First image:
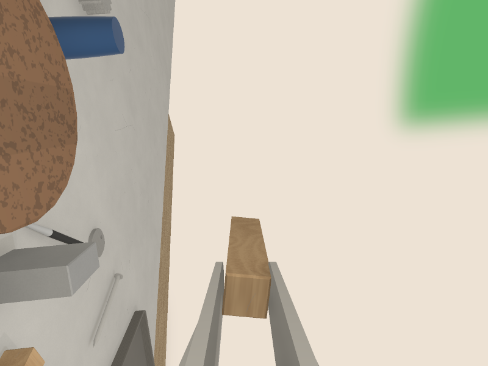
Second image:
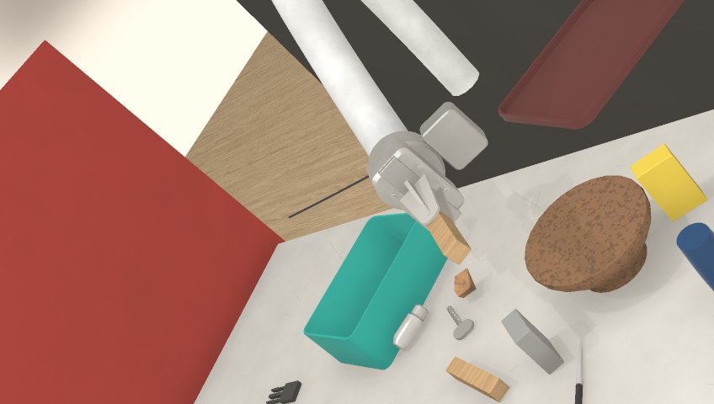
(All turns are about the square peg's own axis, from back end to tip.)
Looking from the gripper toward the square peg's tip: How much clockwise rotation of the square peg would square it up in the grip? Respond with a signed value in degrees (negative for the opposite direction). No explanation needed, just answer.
-6
